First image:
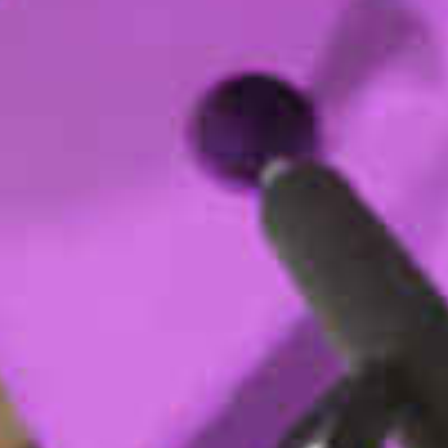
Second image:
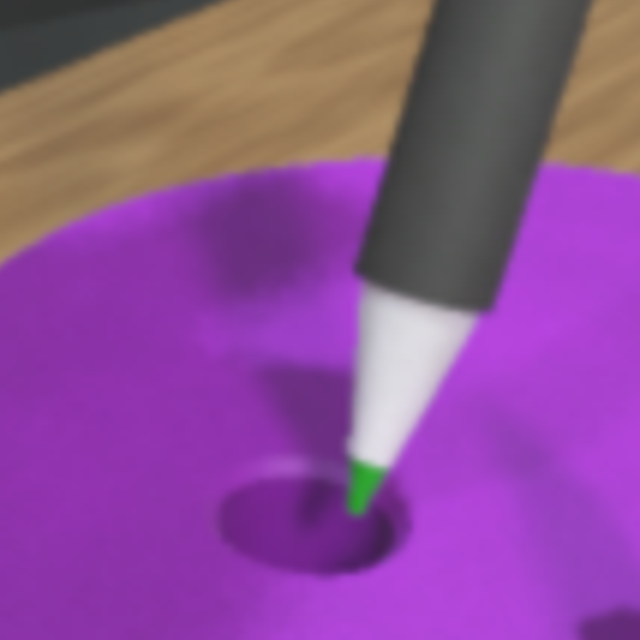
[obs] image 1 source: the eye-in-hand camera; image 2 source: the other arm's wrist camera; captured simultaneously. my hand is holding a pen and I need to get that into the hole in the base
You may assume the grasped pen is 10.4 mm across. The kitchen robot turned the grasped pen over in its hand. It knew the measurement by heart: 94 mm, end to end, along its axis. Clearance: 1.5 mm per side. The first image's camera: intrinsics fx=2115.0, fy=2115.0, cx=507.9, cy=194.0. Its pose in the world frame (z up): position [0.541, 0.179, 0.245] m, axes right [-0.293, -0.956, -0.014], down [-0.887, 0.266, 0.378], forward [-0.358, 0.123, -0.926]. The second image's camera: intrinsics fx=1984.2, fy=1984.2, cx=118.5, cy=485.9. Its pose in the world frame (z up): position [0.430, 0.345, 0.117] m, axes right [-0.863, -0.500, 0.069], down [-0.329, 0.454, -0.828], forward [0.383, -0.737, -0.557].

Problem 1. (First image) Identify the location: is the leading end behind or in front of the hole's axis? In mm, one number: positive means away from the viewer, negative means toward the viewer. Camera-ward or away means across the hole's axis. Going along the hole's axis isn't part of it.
2.1
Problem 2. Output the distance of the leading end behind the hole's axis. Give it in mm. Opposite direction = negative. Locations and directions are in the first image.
2.1
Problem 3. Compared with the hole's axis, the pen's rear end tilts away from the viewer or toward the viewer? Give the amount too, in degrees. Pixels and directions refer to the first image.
toward, 10 degrees
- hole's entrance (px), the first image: (256, 134)
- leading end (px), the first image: (273, 162)
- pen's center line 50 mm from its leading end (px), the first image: (393, 327)
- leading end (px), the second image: (354, 511)
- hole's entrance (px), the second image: (307, 513)
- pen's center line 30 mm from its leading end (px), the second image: (478, 113)
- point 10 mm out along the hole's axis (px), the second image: (324, 398)
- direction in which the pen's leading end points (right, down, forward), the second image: [-0.25, 0.92, 0.30]
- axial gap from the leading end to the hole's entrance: 1.0 mm
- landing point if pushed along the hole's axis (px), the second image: (352, 523)
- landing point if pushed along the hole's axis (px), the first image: (274, 159)
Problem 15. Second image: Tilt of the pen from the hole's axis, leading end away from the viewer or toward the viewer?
toward
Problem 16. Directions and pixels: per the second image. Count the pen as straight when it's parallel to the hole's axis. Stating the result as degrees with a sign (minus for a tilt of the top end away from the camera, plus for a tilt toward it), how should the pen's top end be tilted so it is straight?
+17°
